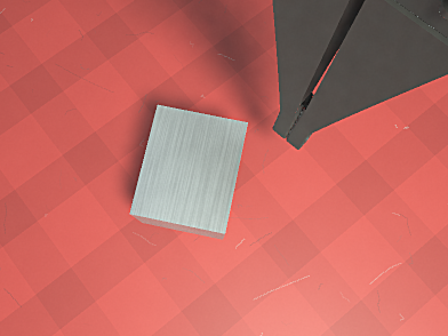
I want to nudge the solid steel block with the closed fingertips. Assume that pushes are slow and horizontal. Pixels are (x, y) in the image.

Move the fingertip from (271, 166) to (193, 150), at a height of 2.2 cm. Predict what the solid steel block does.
It slides, and turns counterclockwise by about 35° (seen from above).
